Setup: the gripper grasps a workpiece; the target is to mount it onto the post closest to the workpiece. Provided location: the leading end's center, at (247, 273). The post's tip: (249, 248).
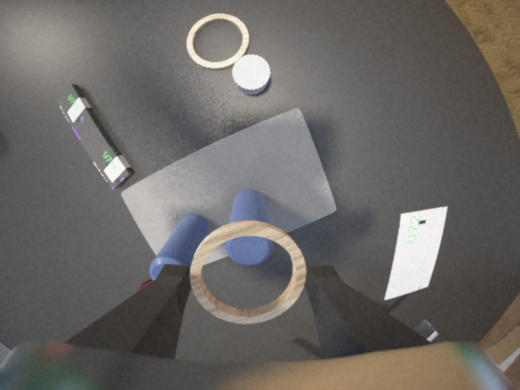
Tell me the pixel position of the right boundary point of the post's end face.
(268, 248)
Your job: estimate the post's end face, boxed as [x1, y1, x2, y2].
[229, 230, 268, 264]
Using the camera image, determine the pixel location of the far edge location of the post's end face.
(249, 264)
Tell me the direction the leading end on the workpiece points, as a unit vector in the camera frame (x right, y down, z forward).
[-0.12, -0.18, 0.98]
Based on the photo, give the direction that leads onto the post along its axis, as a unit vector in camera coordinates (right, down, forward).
[-0.04, -0.27, 0.96]
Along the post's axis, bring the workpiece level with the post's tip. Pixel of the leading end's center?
(248, 250)
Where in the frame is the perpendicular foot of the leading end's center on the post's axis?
(249, 271)
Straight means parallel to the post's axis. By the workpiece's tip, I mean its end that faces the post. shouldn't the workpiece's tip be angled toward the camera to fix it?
yes
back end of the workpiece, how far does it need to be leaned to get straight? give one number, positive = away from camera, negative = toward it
+5°
